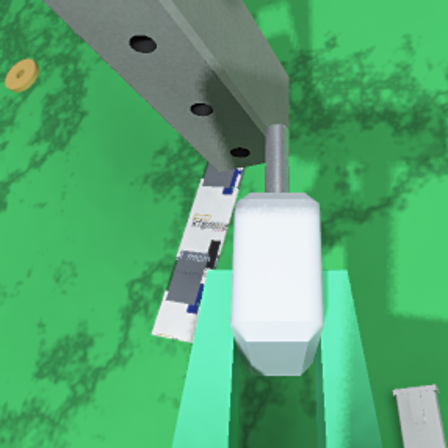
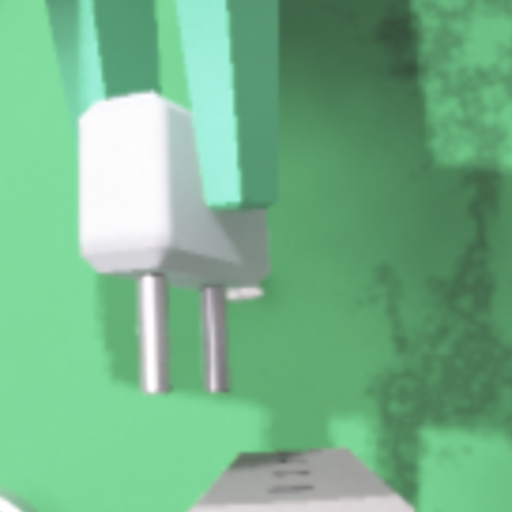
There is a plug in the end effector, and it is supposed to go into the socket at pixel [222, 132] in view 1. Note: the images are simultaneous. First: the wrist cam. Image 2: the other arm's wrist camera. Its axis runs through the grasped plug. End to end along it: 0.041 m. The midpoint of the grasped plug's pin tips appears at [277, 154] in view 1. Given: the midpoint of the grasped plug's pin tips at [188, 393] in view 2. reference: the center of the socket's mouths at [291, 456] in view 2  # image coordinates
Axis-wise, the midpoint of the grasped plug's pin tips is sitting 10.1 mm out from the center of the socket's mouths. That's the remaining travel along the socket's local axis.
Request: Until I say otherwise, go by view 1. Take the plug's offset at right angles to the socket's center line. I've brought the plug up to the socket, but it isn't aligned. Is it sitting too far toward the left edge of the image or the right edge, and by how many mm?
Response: The right edge, 11.8 mm
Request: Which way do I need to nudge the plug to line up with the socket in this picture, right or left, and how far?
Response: Left, 11.8 mm
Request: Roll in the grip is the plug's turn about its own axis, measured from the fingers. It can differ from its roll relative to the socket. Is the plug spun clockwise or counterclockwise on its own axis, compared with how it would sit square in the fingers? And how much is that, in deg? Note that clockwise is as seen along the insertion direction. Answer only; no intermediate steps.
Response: 0 degrees
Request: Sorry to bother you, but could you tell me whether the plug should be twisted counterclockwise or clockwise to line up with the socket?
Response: Counterclockwise
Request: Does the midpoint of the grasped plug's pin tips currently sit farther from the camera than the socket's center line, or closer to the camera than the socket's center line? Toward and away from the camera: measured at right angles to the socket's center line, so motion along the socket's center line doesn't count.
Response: closer
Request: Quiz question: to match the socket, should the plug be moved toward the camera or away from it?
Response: Away from it
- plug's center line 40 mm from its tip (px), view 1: [277, 356]
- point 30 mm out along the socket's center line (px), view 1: [215, 260]
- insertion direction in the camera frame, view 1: [0.00, -0.89, 0.45]
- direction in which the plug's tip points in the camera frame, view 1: [0.00, -0.89, 0.45]
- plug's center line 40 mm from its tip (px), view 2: [178, 128]
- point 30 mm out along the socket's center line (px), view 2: [280, 256]
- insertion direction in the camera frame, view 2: [0.04, 0.95, -0.30]
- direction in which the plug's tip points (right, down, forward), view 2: [0.04, 0.95, -0.30]
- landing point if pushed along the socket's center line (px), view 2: [191, 462]
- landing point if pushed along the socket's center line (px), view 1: [277, 112]
